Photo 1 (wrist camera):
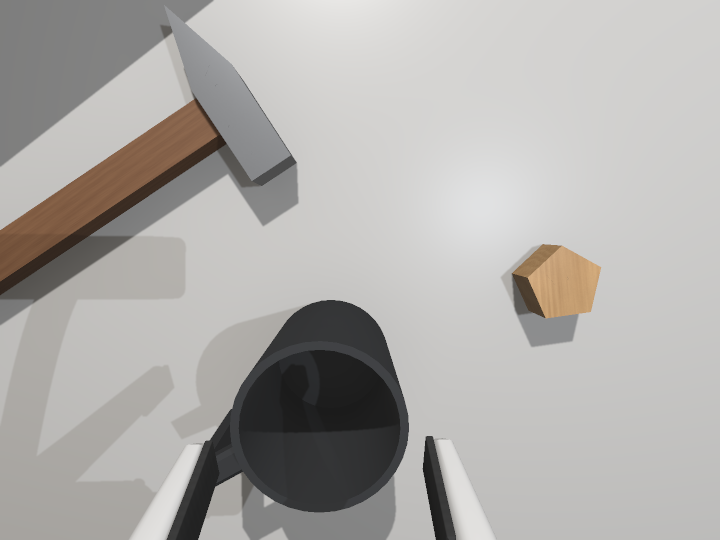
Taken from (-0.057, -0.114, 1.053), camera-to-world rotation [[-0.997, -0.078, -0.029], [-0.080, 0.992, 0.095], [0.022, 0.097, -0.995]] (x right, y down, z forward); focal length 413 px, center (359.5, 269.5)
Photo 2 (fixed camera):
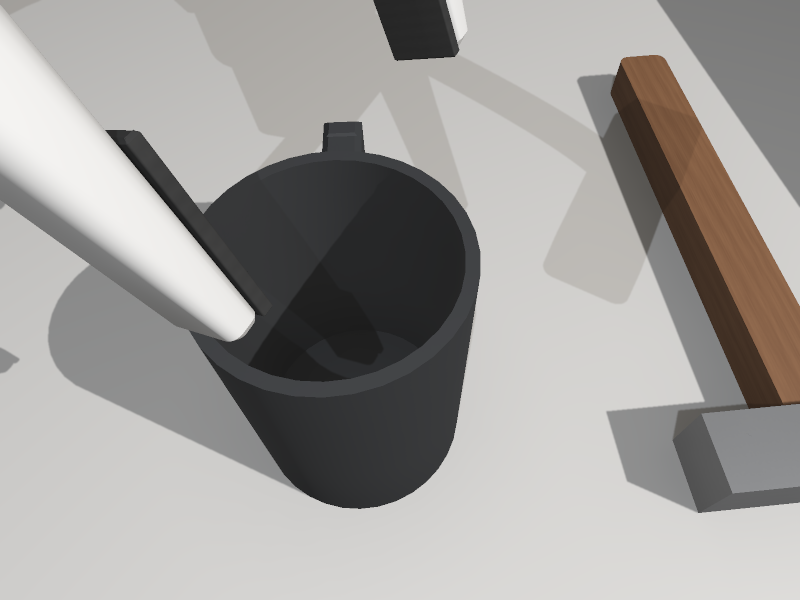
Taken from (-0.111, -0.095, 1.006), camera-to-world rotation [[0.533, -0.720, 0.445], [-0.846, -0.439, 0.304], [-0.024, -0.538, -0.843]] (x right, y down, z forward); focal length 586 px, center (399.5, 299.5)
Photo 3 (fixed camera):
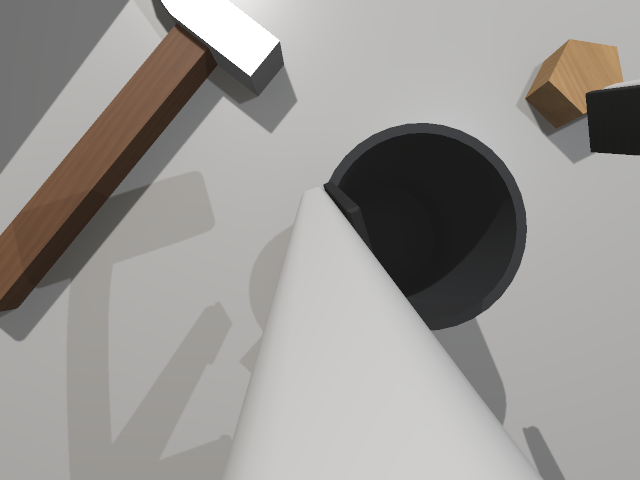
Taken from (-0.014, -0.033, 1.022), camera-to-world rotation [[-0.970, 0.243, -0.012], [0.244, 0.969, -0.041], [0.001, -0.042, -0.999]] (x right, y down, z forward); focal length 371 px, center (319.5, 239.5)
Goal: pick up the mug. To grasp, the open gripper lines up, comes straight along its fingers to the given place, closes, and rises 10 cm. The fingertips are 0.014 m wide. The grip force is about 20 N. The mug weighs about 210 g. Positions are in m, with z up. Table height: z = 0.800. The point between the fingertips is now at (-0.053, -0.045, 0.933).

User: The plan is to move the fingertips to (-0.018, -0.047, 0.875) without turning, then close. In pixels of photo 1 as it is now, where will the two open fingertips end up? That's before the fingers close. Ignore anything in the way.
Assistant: (178, 375) and (321, 373)

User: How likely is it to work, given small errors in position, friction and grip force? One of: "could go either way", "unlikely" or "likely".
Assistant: likely

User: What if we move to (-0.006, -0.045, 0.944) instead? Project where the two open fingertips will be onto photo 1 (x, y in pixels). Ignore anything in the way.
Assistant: (28, 467) and (260, 462)

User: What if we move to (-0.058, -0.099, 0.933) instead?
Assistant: (242, 282) and (456, 280)

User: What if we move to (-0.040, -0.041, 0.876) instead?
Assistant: (228, 392) and (370, 390)

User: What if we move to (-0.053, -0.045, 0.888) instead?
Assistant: (252, 396) and (404, 393)
